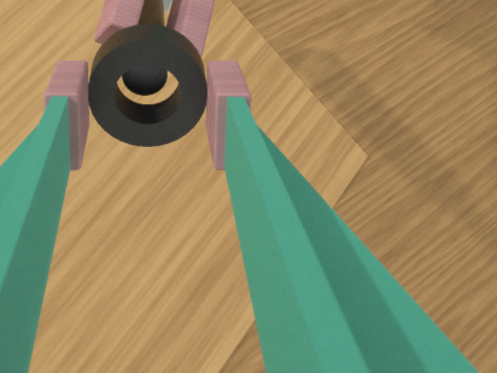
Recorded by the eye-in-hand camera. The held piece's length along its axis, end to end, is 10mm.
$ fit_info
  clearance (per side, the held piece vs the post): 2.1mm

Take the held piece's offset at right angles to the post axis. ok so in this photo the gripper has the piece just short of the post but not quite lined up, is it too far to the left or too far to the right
too far to the right
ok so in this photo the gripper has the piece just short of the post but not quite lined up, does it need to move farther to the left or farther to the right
farther to the left
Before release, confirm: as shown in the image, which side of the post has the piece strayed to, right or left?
Right
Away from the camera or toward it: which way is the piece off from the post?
toward
